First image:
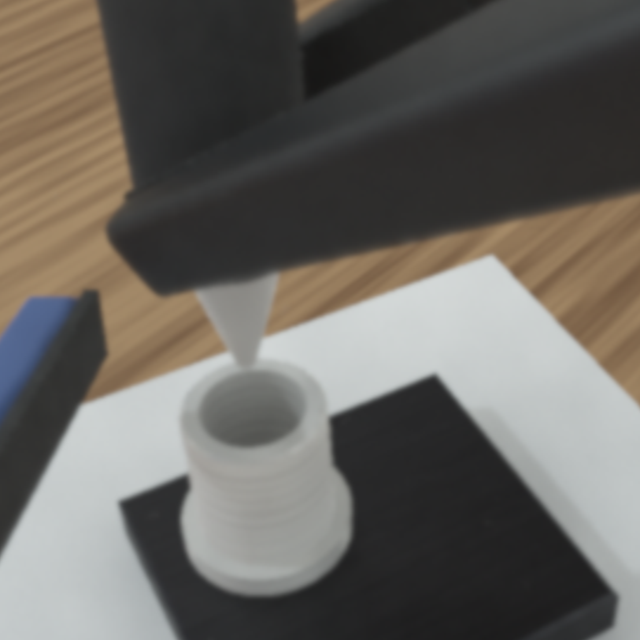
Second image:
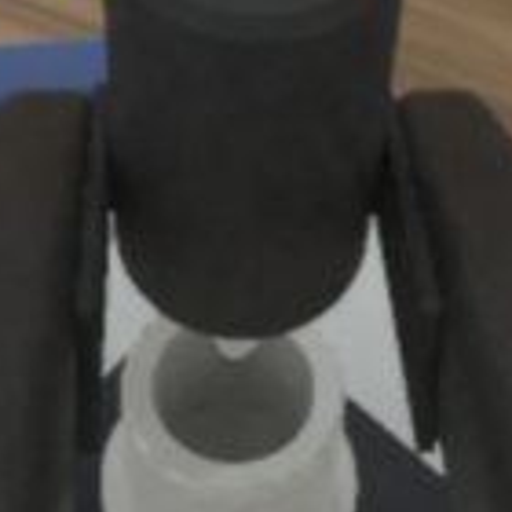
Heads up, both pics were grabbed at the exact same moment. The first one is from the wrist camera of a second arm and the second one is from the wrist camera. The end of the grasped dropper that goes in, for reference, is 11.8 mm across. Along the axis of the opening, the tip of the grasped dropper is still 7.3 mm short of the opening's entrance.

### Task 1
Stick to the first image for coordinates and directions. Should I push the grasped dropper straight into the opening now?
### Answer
Yes. It's lined up and straight, so push it straight in.
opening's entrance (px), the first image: (253, 407)
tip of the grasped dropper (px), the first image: (246, 360)
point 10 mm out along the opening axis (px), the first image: (244, 343)
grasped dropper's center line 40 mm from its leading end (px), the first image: (202, 33)
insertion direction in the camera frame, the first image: [-0.01, 0.75, 0.66]
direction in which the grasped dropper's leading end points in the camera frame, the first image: [-0.01, 0.75, 0.66]
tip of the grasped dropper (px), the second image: (235, 343)
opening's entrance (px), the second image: (233, 386)
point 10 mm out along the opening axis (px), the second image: (236, 327)
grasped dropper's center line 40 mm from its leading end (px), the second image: (249, 46)
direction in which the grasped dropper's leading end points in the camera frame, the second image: [0.00, 0.57, 0.82]
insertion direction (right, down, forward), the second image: [0.00, 0.57, 0.82]
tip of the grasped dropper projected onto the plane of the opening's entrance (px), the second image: (233, 386)
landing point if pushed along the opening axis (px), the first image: (252, 407)

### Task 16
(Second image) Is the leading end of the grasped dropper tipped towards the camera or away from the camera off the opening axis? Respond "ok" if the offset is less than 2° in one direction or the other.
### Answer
ok
